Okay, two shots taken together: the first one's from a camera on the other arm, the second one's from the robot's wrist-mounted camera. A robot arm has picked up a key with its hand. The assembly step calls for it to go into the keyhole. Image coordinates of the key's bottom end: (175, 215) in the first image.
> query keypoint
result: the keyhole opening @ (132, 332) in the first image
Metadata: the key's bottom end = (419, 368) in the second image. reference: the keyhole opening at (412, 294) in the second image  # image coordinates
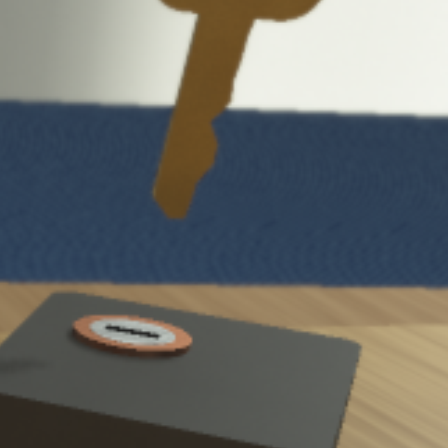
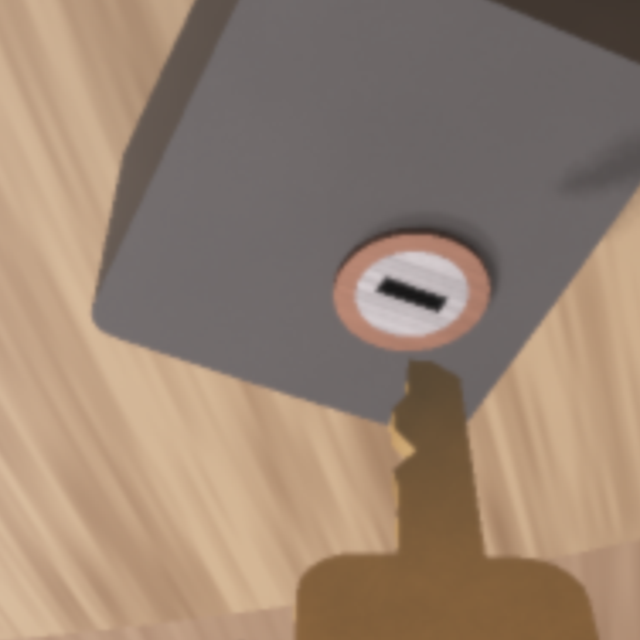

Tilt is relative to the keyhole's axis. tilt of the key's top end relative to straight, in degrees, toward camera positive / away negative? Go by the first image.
+9°

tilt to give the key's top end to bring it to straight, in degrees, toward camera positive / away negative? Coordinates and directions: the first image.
-9°

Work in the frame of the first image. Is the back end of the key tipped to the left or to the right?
right

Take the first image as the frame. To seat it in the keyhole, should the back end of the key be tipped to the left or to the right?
left

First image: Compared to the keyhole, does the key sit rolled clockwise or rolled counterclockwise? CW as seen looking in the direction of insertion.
Counterclockwise

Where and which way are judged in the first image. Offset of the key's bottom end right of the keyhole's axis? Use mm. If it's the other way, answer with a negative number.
3.4

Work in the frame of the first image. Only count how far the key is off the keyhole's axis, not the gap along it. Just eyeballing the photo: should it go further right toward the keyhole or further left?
It should go further left.

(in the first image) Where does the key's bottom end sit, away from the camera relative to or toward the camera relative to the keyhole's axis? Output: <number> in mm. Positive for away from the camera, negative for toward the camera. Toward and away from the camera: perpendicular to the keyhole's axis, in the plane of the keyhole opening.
-8.1

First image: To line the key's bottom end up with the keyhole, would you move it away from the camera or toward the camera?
Away

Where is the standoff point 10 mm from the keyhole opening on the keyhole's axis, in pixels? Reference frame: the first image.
(142, 276)

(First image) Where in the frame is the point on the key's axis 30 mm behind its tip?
(223, 32)

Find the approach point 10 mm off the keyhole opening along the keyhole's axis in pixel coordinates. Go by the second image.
(416, 347)

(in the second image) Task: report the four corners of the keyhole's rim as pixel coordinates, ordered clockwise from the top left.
(384, 275), (449, 297), (438, 313), (374, 291)

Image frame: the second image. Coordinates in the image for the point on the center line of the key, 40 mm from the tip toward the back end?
(444, 621)

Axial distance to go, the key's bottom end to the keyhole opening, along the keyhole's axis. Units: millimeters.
22.7 mm

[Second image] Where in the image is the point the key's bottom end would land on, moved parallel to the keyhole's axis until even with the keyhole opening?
(407, 242)

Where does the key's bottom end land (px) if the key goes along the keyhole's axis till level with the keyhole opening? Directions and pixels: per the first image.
(149, 347)
